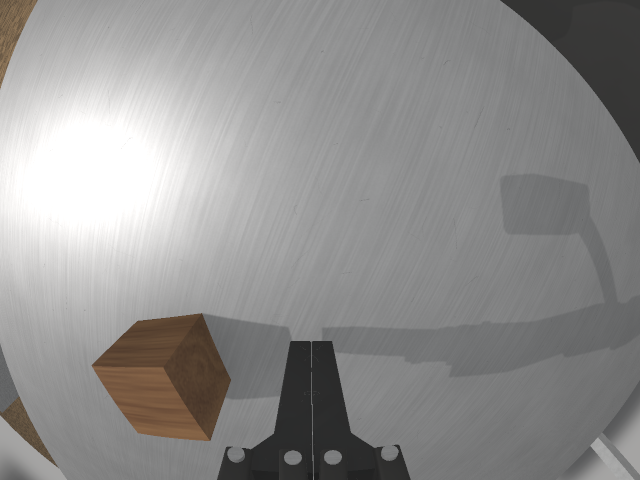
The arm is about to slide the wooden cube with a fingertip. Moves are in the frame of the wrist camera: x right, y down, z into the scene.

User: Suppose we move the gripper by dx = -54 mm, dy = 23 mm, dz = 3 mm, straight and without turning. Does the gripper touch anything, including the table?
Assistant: Yes.

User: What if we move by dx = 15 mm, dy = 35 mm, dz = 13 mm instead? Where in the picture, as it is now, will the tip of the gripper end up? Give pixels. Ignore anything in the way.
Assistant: (339, 401)

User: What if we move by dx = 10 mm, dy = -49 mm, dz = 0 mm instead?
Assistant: (333, 245)

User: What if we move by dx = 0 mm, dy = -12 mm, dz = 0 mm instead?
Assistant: (311, 330)
